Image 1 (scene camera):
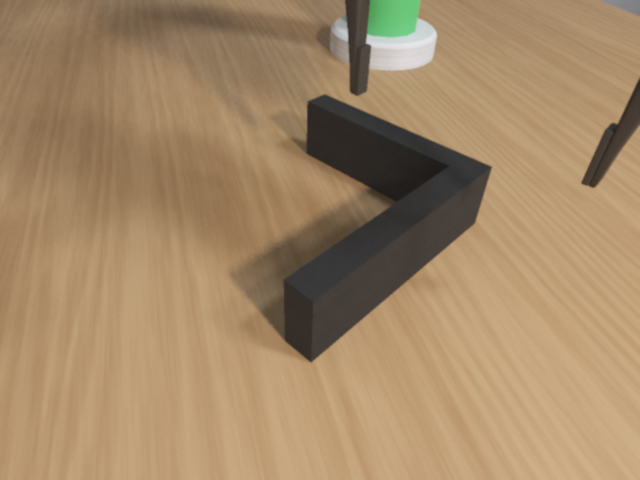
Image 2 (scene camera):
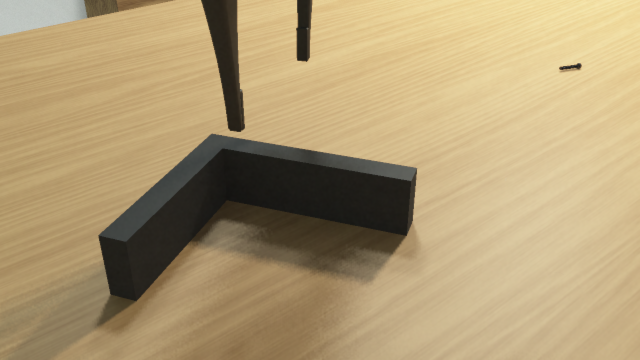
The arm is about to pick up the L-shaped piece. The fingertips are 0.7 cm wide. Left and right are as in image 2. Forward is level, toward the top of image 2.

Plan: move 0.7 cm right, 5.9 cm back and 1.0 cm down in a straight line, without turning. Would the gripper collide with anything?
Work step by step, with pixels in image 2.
Path of the gripper's tip: (273, 91) to (281, 162)
Height above the table: 6.5 cm to 5.5 cm
Nothing is in the way.
Answer: No.
